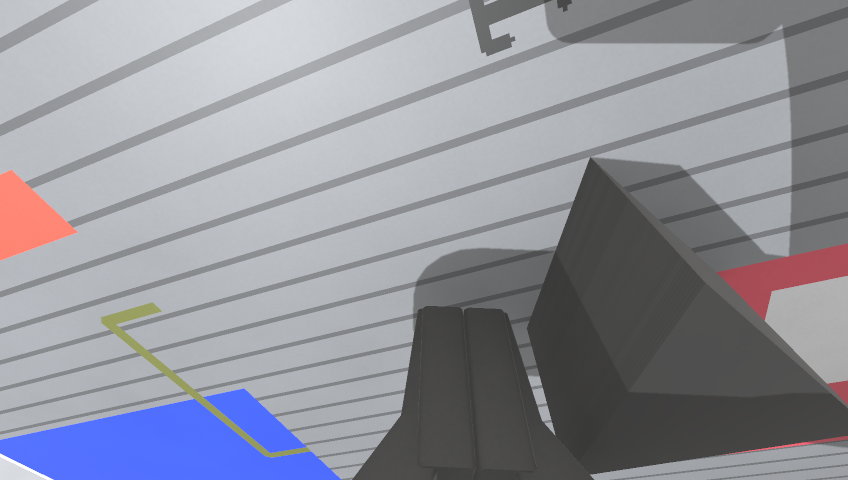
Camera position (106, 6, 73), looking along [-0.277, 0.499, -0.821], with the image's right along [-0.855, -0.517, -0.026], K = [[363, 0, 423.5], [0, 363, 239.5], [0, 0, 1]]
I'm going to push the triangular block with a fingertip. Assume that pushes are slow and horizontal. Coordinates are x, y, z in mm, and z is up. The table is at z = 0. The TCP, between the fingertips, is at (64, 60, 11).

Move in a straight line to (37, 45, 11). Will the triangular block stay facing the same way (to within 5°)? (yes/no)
no

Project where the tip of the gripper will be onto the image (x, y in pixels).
(585, 328)

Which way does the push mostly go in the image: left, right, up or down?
right

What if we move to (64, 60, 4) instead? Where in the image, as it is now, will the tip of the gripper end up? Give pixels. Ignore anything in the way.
(457, 302)
